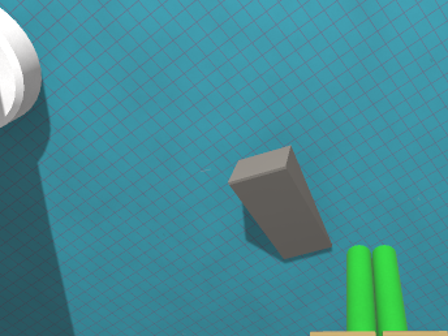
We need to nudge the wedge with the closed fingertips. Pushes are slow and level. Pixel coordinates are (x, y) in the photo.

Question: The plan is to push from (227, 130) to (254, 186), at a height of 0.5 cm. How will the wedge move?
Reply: It slides, and turns counterclockwise by about 15° (seen from above).
